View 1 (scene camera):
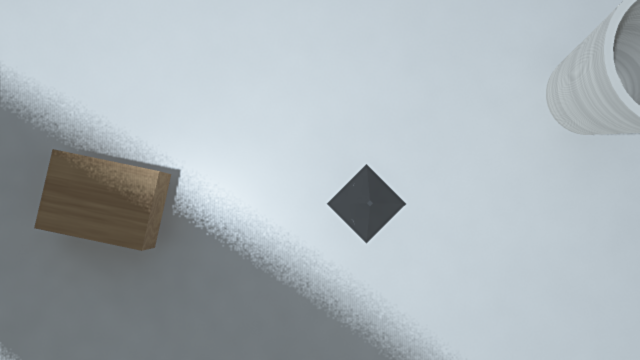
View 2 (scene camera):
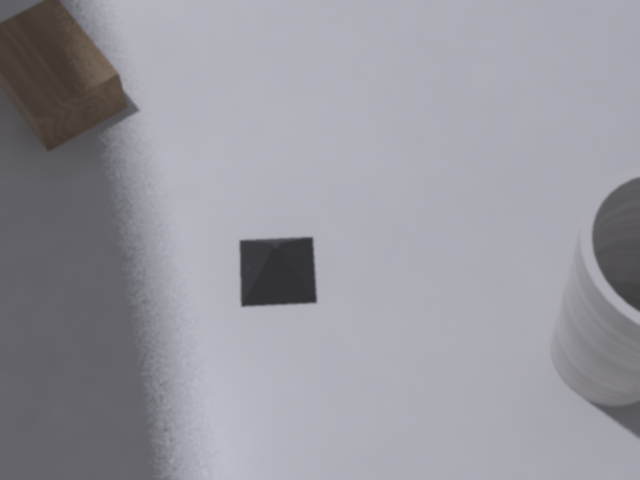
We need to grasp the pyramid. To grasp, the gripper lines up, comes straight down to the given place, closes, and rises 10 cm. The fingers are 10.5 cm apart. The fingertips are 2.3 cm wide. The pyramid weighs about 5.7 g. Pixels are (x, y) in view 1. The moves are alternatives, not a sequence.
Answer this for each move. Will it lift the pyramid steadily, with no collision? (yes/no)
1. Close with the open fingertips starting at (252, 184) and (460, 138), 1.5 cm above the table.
no
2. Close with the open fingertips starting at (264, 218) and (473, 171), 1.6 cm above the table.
no
